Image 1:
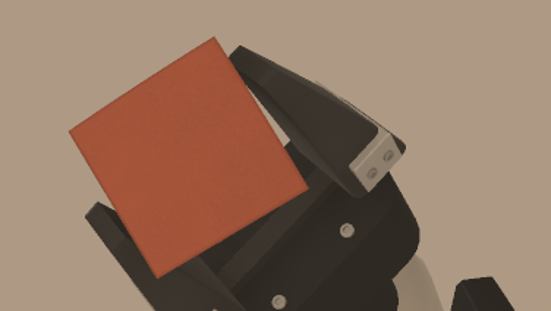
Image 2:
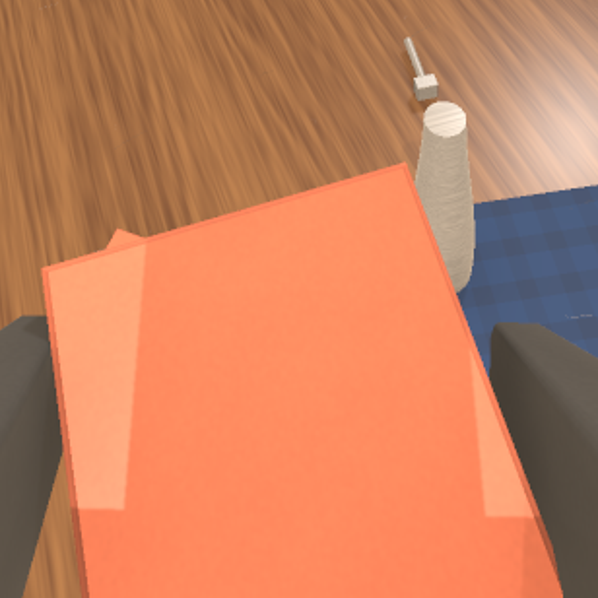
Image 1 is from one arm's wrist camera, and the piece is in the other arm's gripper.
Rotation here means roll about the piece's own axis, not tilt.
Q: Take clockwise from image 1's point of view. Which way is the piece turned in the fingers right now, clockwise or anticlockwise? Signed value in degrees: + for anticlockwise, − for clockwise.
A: -16
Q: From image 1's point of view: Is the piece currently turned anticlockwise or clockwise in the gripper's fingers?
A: clockwise
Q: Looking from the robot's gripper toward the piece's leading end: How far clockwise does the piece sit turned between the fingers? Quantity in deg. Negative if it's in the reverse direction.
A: -16
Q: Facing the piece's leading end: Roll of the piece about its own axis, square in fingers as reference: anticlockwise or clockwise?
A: clockwise
